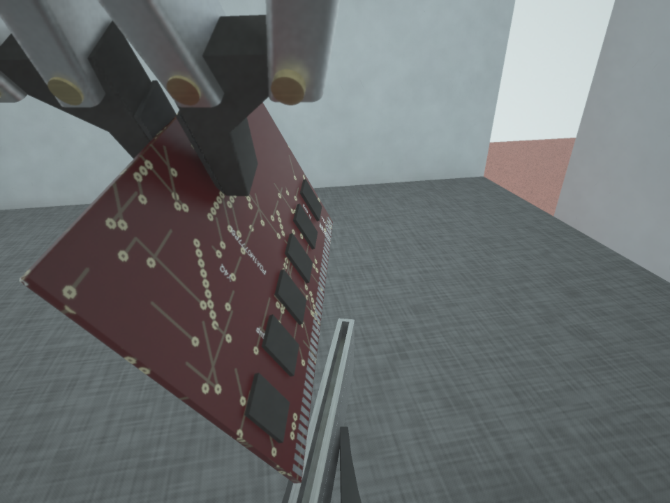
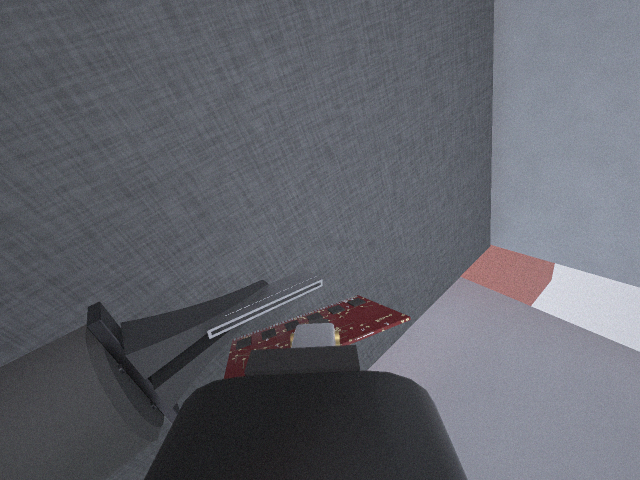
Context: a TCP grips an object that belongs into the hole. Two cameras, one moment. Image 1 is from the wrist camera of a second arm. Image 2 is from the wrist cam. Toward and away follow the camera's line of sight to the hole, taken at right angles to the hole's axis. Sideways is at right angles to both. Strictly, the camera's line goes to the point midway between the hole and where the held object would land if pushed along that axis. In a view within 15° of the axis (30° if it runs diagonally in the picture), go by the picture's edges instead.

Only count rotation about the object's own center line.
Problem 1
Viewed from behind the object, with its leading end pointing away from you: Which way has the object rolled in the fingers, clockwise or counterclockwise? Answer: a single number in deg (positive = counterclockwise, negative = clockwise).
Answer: +5
